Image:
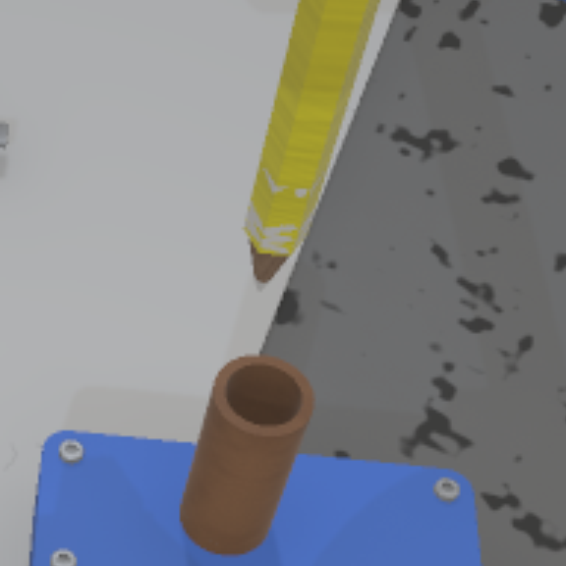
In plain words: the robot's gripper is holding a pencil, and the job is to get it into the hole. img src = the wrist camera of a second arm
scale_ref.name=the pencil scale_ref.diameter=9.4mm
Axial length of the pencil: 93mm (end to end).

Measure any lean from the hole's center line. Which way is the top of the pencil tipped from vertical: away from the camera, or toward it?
toward
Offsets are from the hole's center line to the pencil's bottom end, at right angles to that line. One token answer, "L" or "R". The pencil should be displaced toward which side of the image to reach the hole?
R
